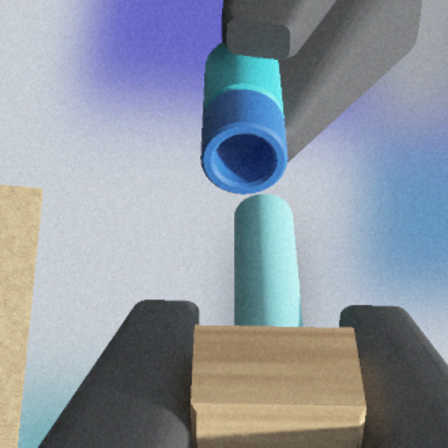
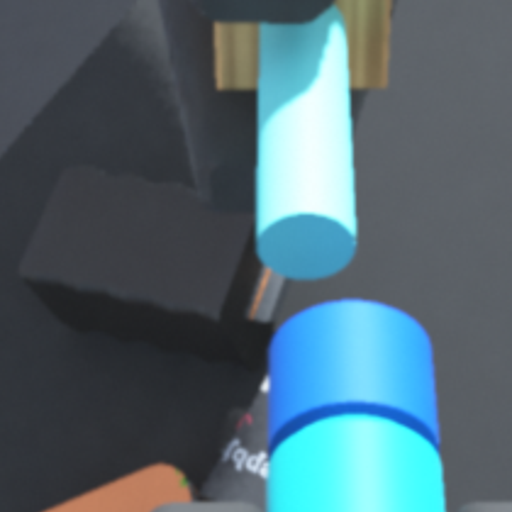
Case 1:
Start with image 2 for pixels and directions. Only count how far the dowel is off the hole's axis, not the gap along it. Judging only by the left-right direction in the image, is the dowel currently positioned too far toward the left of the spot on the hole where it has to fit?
Yes

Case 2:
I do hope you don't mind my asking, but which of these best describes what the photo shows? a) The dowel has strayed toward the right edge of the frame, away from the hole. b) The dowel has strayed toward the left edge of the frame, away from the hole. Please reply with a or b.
b

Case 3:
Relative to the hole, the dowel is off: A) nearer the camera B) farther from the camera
A
